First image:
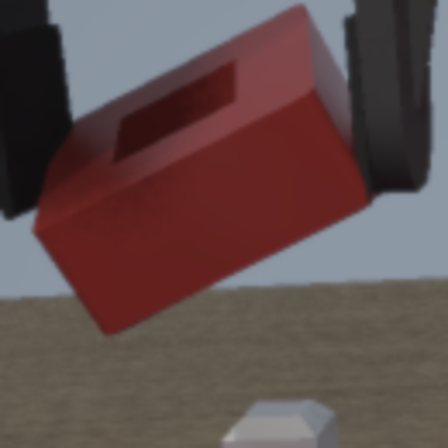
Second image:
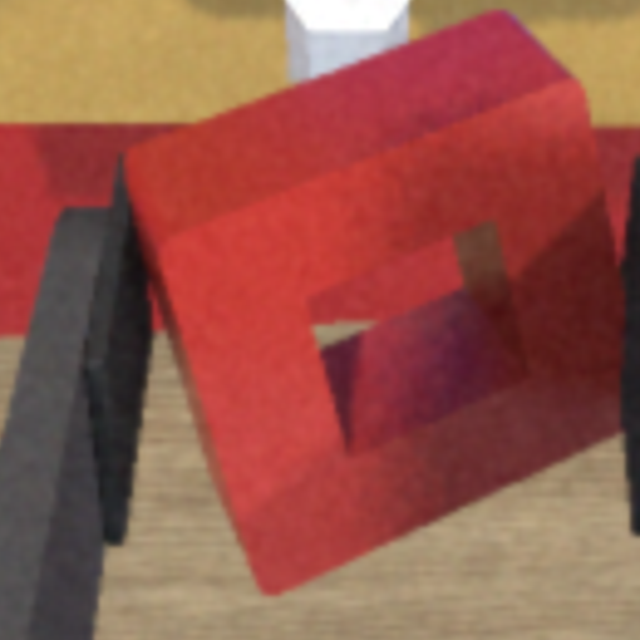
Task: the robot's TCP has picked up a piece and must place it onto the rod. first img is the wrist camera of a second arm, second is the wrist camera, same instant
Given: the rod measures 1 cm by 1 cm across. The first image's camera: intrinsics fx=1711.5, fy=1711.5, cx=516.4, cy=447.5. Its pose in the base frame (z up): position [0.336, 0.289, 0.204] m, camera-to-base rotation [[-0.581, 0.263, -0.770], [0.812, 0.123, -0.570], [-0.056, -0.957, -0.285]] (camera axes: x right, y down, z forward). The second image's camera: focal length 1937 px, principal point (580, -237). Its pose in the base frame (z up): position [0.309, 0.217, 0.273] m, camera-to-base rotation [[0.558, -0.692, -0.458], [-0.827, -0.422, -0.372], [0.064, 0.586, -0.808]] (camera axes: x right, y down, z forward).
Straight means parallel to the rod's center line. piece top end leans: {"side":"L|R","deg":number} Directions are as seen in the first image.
{"side":"L","deg":24.4}
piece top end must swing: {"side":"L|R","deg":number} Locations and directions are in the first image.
{"side":"R","deg":24.4}
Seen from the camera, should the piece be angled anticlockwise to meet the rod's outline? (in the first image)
No
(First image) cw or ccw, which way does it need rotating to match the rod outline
cw
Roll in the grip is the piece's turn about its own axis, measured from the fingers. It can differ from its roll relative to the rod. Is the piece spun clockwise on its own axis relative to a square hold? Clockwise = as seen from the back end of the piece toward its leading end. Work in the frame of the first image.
No
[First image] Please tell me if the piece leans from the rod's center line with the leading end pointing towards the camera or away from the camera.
Away
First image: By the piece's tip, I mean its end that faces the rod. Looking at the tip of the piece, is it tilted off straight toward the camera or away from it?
Away
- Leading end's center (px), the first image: (239, 214)
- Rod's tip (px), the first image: (278, 408)
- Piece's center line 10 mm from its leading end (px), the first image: (189, 131)
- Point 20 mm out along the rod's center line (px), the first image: (259, 222)
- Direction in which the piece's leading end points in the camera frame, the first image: [0.42, 0.75, 0.51]
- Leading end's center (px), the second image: (361, 247)
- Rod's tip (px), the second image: (347, 54)
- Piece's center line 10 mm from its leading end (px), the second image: (408, 319)
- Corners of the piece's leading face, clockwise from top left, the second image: (110, 152), (509, 1), (577, 329), (214, 491)
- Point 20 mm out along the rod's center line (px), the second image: (337, 246)
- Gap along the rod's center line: 21.1 mm
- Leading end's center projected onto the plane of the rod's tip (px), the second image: (368, 44)
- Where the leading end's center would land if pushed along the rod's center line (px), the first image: (259, 412)
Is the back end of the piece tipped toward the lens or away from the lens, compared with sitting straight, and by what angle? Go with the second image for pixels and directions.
Toward the lens, 19.4°
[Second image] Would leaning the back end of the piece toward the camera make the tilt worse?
Yes
